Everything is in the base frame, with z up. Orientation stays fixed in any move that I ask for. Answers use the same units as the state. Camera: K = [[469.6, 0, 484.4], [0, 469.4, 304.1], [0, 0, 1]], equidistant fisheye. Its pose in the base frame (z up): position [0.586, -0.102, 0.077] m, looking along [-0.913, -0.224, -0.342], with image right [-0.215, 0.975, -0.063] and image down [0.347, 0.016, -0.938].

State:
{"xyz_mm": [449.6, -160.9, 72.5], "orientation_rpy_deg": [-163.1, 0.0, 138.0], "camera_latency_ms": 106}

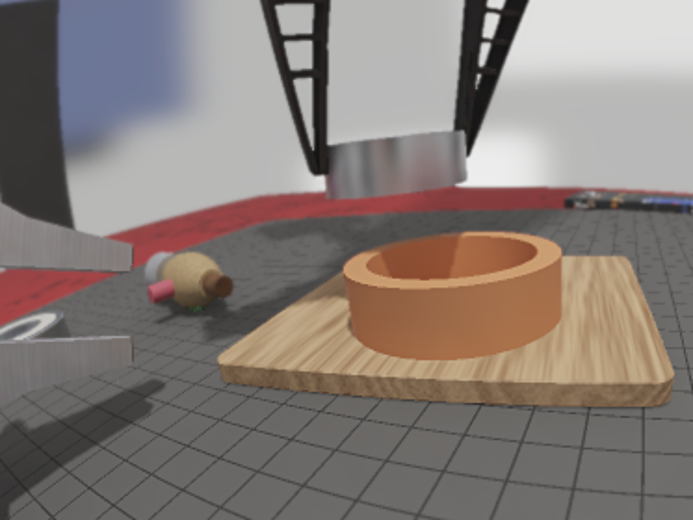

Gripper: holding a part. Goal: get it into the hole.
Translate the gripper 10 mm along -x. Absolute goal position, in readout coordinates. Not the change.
[439.6, -160.9, 72.5]
